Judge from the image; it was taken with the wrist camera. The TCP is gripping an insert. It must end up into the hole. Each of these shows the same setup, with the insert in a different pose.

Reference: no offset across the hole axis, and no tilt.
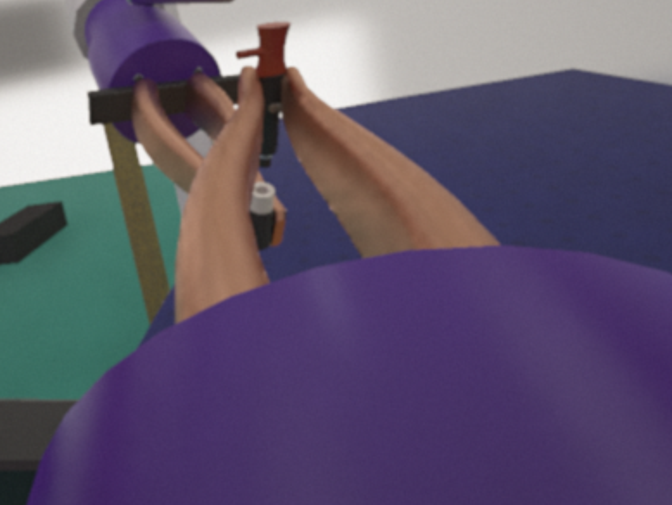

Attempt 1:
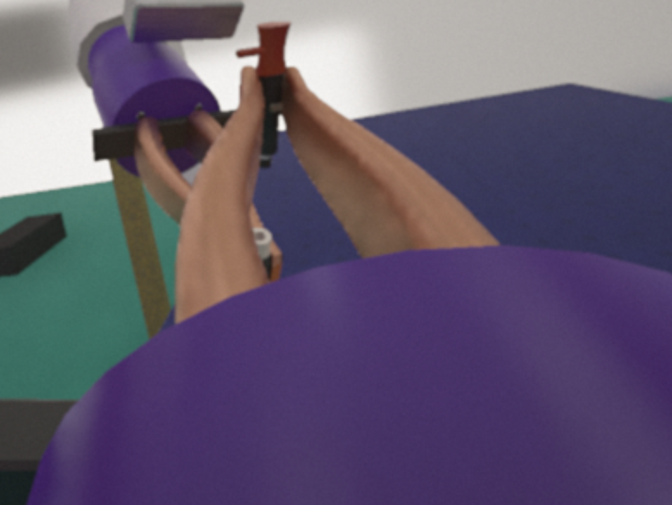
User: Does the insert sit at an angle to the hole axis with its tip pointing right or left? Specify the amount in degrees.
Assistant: 0°
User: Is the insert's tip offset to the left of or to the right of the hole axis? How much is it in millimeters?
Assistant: Left, 0.1 mm
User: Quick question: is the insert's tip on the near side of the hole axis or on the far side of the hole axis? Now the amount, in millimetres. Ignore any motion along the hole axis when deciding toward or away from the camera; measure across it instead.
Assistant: Near side, 1.4 mm
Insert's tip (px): (264, 165)

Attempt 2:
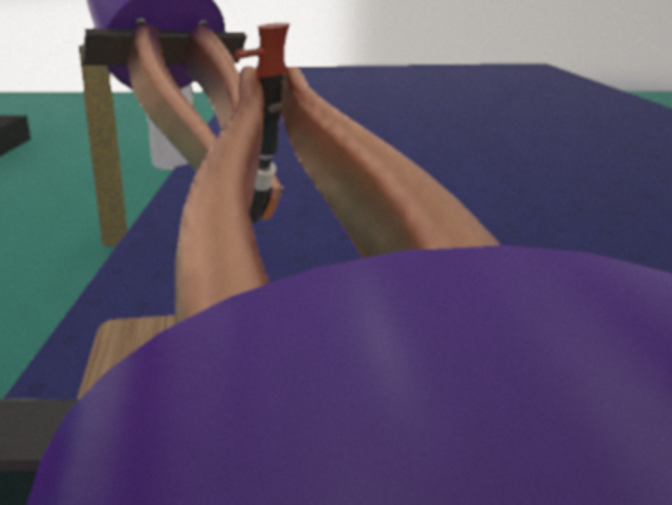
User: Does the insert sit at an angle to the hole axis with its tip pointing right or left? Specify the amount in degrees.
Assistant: Right, 11°
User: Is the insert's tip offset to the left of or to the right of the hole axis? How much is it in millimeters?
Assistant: 0.0 mm
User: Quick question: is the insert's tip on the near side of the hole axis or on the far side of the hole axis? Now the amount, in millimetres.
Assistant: Near side, 0.1 mm
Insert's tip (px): (263, 164)

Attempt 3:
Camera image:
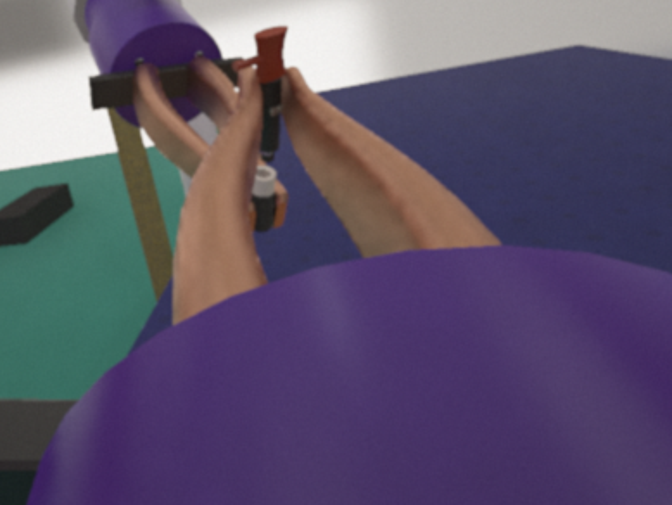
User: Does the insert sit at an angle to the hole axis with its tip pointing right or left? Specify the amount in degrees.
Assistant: Right, 2°
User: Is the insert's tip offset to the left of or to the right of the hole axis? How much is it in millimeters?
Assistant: Right, 1.0 mm
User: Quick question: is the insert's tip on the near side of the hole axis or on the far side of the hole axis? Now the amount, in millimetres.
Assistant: Far side, 1.8 mm
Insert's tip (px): (267, 158)

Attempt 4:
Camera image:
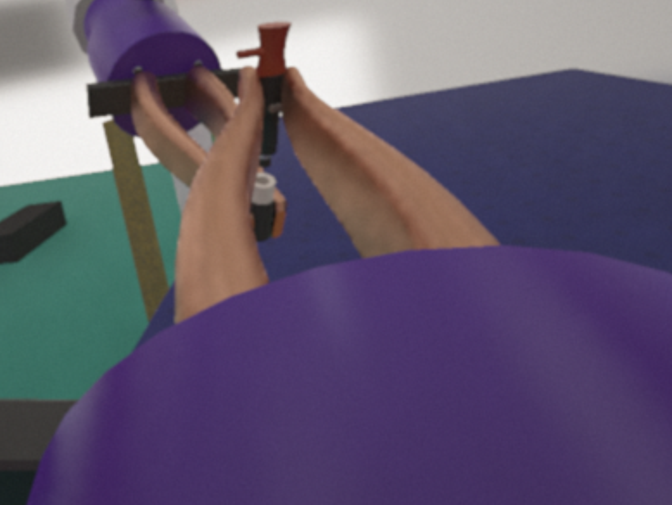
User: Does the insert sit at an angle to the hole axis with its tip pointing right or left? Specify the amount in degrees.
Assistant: 0°
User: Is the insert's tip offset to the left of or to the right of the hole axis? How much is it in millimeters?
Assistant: 0.0 mm
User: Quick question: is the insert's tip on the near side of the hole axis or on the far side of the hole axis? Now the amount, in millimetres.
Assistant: Far side, 0.1 mm
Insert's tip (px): (263, 164)
